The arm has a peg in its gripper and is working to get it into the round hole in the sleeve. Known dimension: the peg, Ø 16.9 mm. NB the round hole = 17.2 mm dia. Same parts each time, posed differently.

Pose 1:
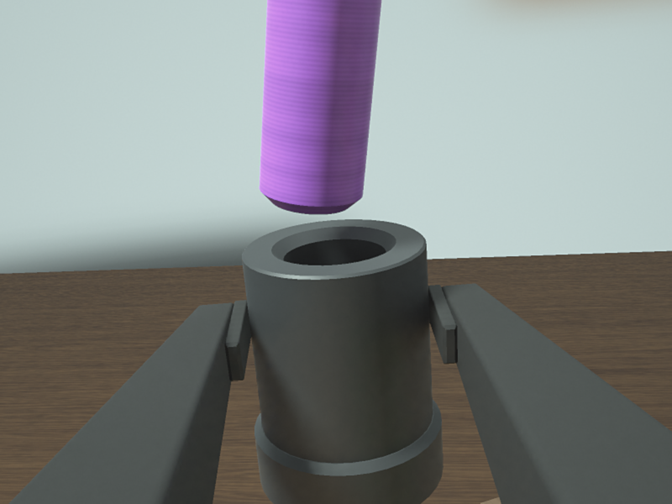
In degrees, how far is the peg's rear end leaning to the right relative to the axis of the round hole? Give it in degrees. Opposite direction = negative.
9
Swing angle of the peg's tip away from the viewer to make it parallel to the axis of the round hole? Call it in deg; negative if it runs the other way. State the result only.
-3
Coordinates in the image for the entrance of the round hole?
(333, 244)
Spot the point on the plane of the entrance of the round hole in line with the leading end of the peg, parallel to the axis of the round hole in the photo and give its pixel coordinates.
(314, 245)
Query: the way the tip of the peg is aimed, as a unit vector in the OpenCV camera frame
[-0.08, 0.93, 0.36]
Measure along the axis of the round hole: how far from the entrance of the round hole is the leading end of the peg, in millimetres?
7.5 mm

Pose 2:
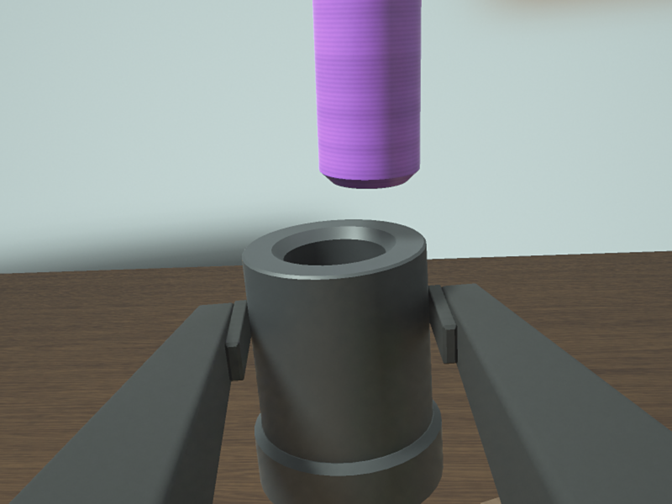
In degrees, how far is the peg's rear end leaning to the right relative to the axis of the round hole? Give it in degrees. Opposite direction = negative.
3
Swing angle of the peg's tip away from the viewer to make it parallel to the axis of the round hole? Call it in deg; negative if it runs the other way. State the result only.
-1
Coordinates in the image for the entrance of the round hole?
(333, 244)
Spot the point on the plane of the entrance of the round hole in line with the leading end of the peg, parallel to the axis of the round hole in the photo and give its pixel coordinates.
(372, 233)
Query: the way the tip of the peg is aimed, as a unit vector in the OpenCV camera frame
[0.03, 0.94, 0.33]
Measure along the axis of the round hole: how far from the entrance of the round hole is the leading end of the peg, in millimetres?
9.5 mm

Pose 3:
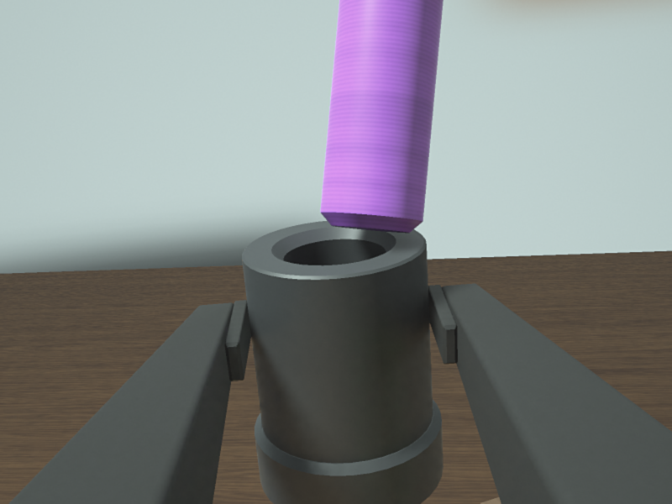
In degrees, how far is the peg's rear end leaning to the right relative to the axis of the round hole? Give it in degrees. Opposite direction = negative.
9
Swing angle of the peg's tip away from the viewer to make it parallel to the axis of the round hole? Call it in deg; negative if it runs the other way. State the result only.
18
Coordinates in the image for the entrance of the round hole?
(333, 244)
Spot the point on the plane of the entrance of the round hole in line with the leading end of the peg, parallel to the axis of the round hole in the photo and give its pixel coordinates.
(371, 243)
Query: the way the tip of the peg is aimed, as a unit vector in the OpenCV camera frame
[-0.09, 1.00, 0.01]
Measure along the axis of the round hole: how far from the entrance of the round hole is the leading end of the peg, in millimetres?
2.4 mm

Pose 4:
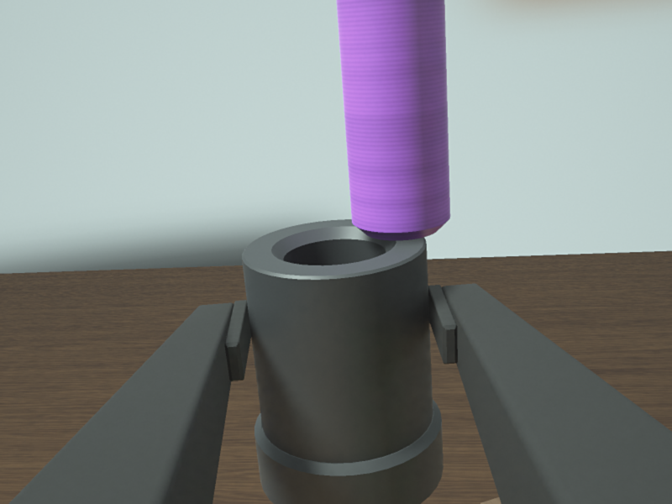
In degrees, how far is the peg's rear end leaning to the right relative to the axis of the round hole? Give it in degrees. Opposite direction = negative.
0
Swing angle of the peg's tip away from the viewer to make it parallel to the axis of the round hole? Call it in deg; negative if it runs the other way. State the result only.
0
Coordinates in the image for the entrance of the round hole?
(333, 244)
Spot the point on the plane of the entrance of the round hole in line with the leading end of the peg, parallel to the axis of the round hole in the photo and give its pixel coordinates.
(401, 230)
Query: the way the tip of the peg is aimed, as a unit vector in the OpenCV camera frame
[0.07, 0.95, 0.31]
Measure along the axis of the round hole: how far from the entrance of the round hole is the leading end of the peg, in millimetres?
0.2 mm

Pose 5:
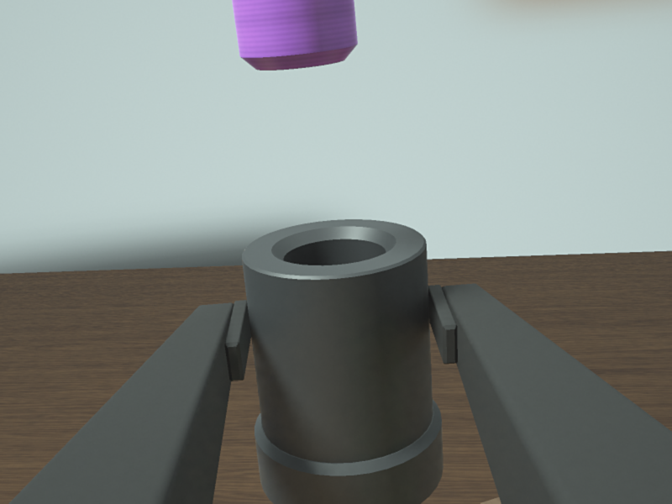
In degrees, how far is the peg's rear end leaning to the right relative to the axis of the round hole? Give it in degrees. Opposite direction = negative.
-1
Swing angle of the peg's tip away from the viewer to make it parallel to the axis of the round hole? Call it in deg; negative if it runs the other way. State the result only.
-1
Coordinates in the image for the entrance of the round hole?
(333, 244)
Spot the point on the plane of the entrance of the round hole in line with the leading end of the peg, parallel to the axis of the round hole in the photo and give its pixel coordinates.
(317, 260)
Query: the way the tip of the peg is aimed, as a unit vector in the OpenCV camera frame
[0.10, 0.94, 0.34]
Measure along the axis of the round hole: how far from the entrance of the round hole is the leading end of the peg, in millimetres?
30.0 mm

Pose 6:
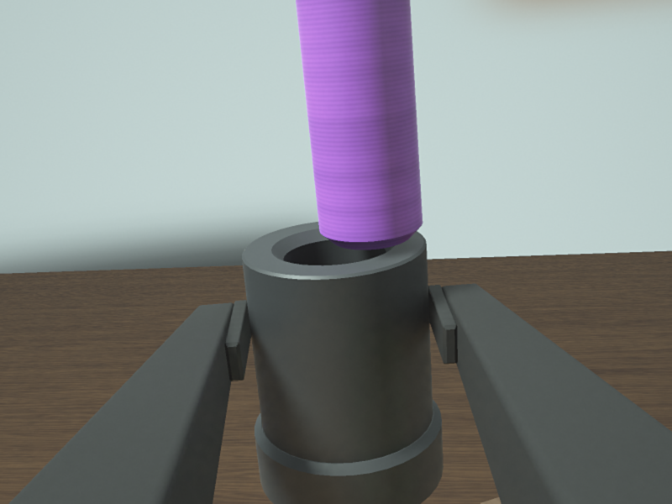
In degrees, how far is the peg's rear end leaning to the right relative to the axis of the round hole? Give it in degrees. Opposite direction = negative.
-1
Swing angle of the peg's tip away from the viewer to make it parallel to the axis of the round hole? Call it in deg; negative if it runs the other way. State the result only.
0
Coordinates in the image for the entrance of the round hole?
(333, 244)
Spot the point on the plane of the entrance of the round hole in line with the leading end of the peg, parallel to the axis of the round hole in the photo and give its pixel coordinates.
(372, 243)
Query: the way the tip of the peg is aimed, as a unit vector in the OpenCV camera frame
[0.09, 0.94, 0.32]
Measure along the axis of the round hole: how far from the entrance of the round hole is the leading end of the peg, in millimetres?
1.1 mm
